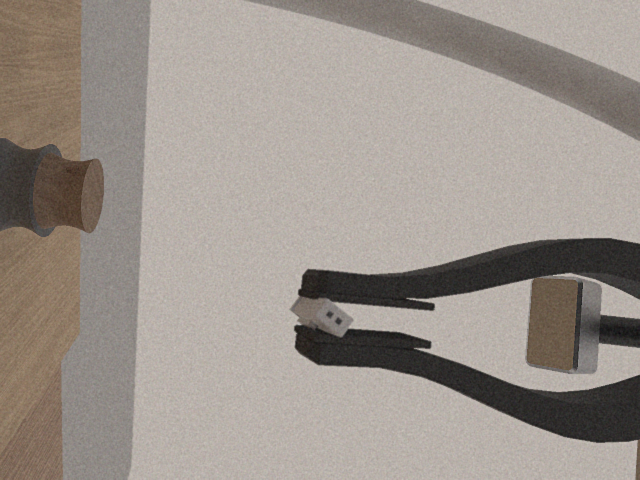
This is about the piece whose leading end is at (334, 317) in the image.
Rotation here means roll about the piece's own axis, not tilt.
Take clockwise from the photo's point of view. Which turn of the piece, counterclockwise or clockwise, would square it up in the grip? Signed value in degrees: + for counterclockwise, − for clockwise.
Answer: 32
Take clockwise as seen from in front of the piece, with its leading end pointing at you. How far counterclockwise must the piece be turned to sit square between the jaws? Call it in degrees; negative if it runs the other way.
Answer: 32
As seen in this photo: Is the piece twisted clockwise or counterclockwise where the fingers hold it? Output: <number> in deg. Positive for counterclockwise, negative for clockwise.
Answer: -32
